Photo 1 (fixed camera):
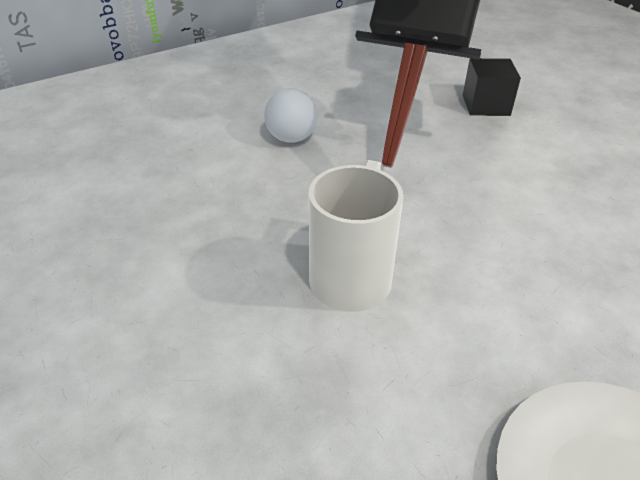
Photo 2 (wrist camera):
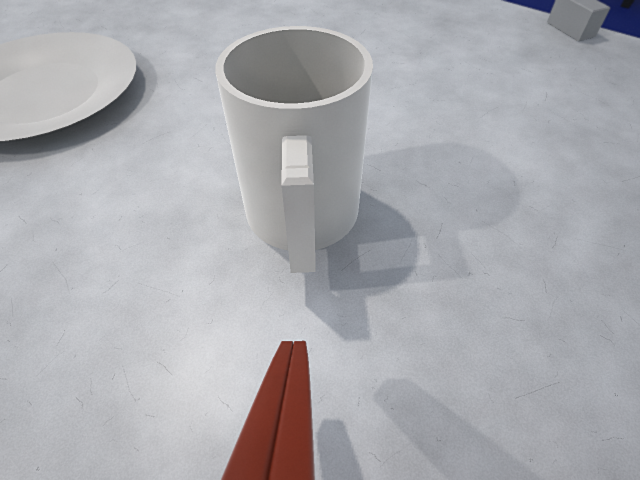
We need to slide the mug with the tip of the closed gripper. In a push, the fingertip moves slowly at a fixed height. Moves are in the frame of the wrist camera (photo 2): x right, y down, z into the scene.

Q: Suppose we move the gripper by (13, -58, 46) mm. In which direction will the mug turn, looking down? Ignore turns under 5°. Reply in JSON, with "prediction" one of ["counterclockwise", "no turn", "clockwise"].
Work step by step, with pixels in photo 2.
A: The push goes from (294, 354) to (327, 206).
In photo 2, it goes mostly up.
The center of mass is at (299, 162).
The push's line passes right of the center of mass.
Pushing up, right of the center of mass, turns it counterclockwise.
Answer: {"prediction": "counterclockwise"}

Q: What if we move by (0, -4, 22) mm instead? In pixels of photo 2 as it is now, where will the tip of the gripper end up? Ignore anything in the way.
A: (297, 330)

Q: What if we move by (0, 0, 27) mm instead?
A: (297, 337)

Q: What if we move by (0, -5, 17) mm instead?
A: (296, 330)

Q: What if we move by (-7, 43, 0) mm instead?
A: (274, 471)
